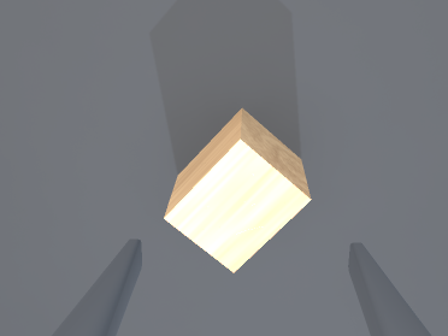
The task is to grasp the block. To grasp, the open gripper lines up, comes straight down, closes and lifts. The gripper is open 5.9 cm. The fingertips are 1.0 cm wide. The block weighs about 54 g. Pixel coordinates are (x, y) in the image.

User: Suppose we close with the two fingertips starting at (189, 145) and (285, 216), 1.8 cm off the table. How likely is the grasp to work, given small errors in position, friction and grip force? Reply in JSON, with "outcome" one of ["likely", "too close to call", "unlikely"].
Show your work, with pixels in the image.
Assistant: Way in: clear.
The fingers overlap it by 2.7 cm from their tips.
Width at the pads: 4.0 cm
Once gripped, the pads press on it head-on.
Weight: about 54 g
Center of mass: (238, 186), 0.1 cm horizontally from the middle of where it's gripped
The pads can hold that.
Answer: {"outcome": "likely"}
